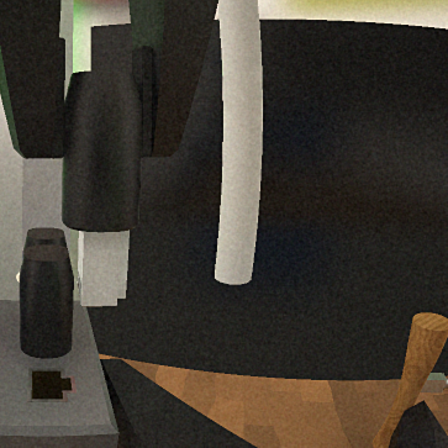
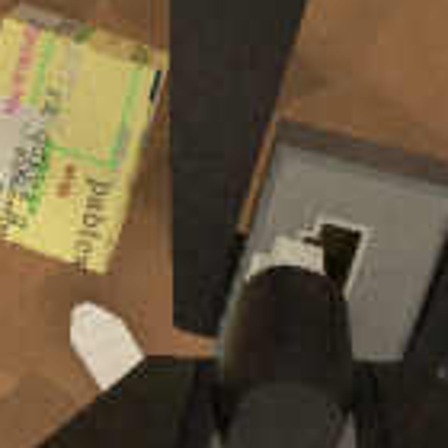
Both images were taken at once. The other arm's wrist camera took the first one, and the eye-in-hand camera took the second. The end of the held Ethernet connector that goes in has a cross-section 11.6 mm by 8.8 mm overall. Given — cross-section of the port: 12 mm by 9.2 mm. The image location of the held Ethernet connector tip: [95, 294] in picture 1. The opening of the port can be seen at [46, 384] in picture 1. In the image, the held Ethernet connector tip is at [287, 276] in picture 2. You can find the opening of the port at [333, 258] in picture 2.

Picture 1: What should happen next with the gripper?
Shift the held Ethernet connector 9.8 mm to the left and 5.7 mm further from the camera. Then push it straight in.
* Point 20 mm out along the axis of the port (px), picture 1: [47, 310]
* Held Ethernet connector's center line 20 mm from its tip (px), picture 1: [99, 195]
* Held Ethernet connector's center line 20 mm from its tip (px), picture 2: [286, 342]
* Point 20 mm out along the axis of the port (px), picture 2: [337, 310]
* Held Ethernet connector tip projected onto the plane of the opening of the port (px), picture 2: [289, 210]
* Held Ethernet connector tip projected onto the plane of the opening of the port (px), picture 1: [89, 399]
